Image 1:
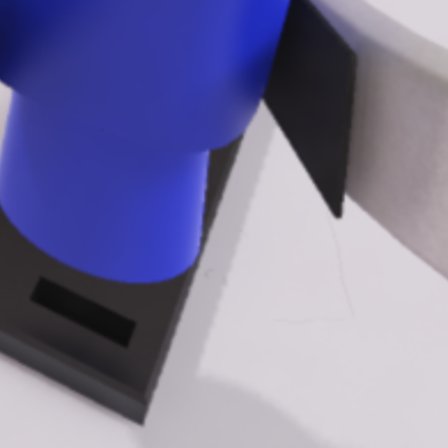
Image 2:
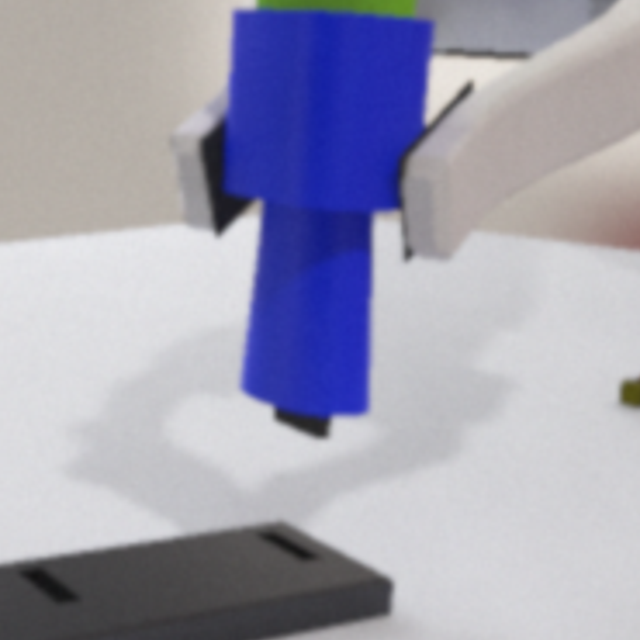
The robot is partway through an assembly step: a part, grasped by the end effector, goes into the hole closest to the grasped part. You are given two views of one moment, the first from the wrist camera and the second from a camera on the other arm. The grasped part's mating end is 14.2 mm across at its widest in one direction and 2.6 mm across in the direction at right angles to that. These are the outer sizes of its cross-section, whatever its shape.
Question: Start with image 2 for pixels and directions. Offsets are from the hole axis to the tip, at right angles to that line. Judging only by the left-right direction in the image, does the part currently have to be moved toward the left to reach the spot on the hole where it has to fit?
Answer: Yes
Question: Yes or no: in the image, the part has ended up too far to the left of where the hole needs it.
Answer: No
